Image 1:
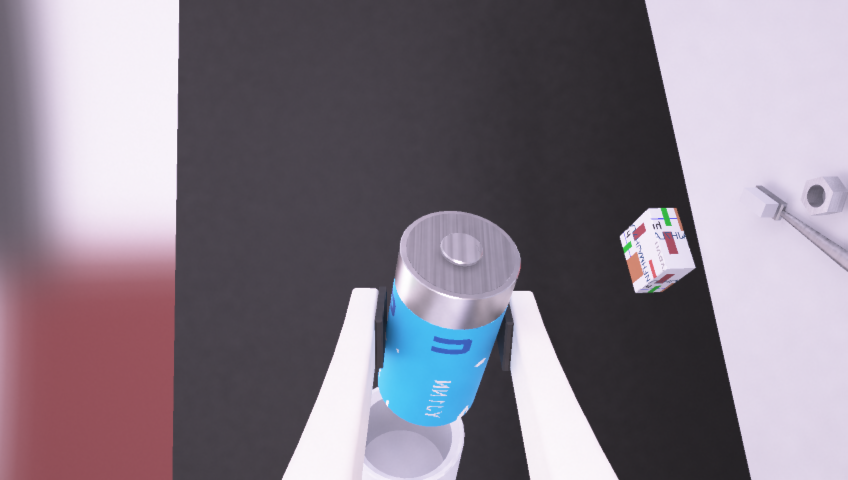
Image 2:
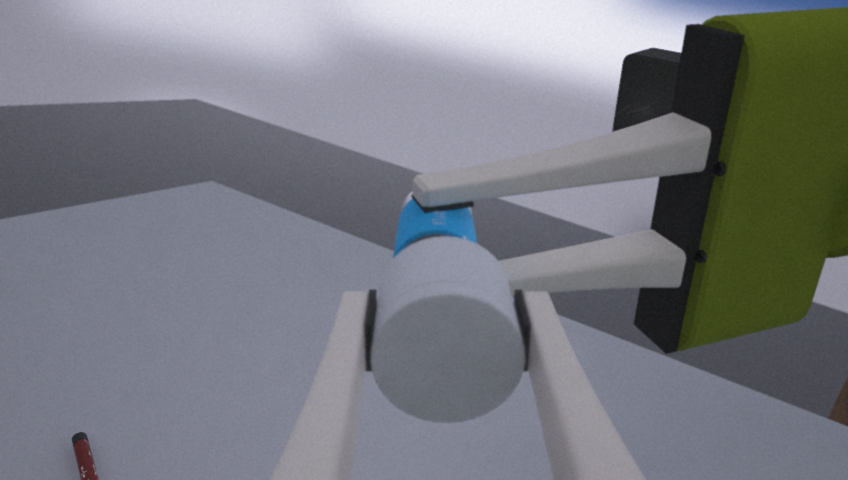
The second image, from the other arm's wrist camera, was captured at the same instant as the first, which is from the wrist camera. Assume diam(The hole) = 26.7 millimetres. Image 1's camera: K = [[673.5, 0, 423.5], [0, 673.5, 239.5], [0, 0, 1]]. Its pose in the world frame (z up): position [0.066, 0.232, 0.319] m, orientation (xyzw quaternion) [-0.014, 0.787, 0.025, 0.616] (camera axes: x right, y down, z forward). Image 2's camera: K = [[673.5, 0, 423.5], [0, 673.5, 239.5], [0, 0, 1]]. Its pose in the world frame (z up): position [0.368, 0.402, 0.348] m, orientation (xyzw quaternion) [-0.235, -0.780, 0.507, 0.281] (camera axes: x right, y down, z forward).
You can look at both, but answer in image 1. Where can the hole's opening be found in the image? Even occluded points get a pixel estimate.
(406, 430)
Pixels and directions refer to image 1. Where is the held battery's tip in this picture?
(426, 382)
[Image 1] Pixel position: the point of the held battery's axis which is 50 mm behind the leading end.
(461, 251)
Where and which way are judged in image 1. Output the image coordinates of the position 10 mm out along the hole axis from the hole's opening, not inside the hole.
(408, 411)
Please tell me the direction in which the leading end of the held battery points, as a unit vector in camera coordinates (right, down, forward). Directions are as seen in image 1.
[-0.14, 0.70, 0.70]
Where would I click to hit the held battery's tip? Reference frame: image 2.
(436, 272)
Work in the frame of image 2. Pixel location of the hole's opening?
(444, 295)
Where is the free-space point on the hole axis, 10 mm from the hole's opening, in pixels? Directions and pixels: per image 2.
(443, 277)
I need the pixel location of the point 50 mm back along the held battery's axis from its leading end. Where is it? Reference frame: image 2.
(435, 217)
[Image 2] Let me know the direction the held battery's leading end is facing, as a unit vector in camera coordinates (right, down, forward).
[-0.01, 0.35, -0.94]
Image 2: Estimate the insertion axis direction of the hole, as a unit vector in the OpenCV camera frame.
[0.00, 0.41, -0.91]
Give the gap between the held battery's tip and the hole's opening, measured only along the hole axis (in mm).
21 mm
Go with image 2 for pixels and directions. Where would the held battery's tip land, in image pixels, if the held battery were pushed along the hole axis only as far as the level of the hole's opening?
(437, 309)
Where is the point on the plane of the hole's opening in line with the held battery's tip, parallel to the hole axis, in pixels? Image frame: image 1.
(421, 425)
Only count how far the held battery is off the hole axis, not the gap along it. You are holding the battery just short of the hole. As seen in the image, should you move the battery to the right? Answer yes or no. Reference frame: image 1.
No
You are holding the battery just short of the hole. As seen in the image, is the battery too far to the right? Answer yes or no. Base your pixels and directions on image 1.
Yes
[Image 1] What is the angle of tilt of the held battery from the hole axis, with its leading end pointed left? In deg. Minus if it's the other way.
4
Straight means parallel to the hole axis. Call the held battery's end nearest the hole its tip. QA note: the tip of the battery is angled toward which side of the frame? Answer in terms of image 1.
Left
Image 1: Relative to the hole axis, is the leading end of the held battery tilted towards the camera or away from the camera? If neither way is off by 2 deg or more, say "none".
none
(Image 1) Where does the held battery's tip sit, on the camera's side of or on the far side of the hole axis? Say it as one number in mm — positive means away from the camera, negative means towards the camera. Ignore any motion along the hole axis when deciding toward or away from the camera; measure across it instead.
2
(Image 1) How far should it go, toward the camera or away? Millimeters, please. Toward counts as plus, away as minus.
+2 mm
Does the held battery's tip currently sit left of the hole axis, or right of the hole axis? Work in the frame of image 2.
Left
